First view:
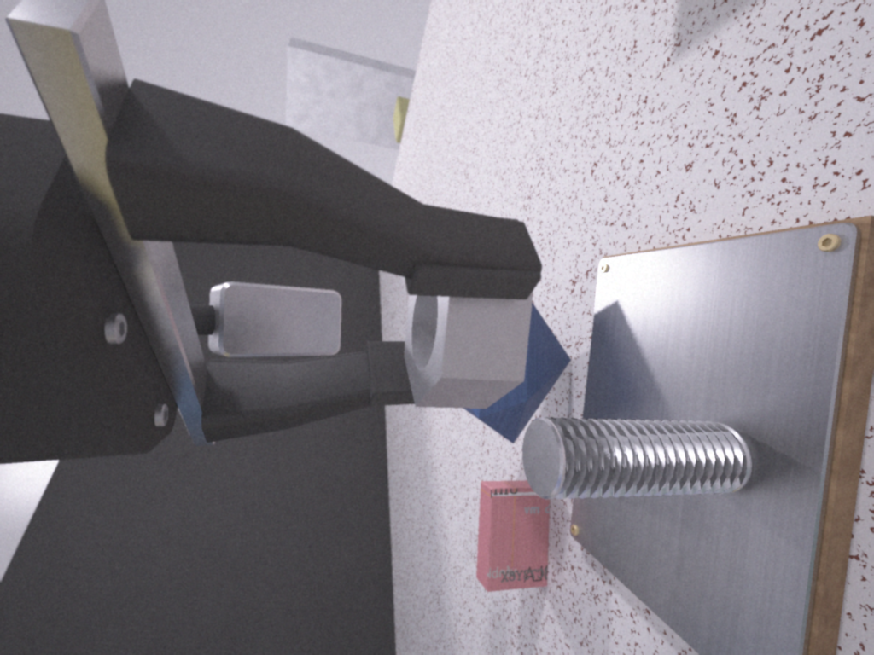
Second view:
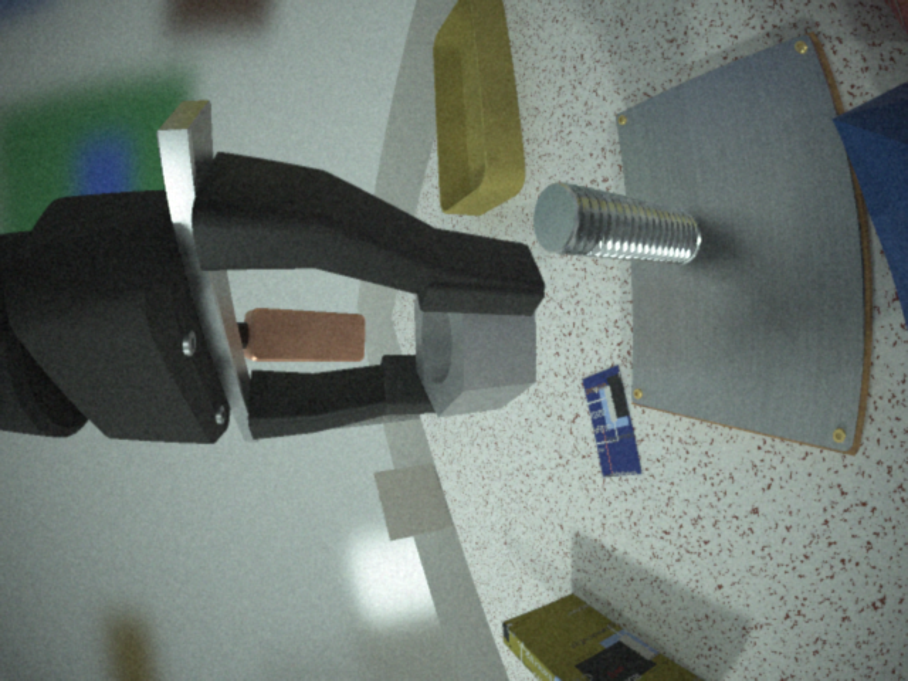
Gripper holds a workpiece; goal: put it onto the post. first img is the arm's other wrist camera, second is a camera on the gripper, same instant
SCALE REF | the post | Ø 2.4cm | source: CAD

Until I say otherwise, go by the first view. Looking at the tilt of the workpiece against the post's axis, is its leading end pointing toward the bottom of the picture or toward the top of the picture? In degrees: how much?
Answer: 0°
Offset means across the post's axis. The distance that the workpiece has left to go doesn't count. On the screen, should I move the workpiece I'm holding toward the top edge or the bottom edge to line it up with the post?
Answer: bottom
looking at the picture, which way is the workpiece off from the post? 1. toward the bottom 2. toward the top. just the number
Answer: 2
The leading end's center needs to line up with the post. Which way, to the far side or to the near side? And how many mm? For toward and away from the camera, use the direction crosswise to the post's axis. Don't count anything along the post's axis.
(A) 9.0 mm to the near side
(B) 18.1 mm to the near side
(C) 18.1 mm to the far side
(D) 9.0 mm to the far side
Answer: D
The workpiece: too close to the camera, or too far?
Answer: Too close
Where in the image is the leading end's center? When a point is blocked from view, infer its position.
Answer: (495, 328)
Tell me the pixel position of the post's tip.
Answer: (539, 457)
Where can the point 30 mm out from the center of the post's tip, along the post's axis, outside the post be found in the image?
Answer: (442, 457)
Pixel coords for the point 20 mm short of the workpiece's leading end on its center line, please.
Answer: (425, 322)
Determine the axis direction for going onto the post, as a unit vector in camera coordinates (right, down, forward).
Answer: [0.95, 0.09, 0.29]
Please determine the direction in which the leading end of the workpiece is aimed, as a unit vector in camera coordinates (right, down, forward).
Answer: [0.95, 0.08, 0.30]
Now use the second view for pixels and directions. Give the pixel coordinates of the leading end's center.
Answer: (500, 335)
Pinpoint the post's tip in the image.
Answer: (552, 217)
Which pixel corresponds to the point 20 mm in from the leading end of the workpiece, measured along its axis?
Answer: (436, 339)
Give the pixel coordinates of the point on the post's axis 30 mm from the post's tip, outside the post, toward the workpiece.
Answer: (466, 208)
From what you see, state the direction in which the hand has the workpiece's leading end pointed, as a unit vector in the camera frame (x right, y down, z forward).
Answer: [0.93, -0.05, 0.37]
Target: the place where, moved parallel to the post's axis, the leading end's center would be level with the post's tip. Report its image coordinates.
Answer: (553, 332)
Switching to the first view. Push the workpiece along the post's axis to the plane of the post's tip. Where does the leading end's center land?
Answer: (556, 334)
